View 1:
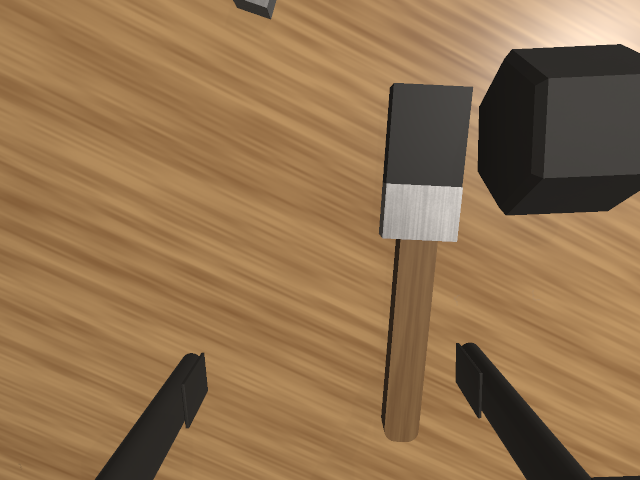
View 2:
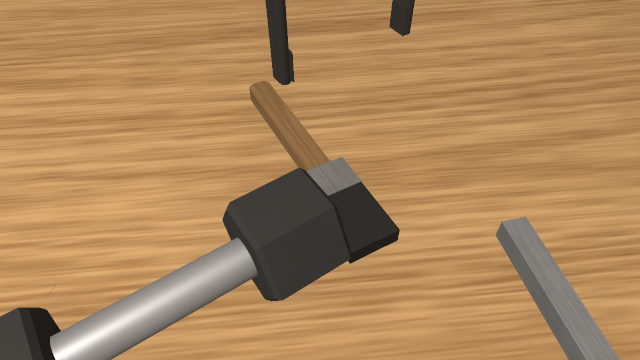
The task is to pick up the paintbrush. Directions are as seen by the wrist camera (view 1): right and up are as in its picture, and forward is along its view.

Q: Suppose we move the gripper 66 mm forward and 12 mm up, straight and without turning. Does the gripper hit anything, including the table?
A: Yes.

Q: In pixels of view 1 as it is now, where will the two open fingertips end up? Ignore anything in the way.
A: (241, 308) and (414, 302)
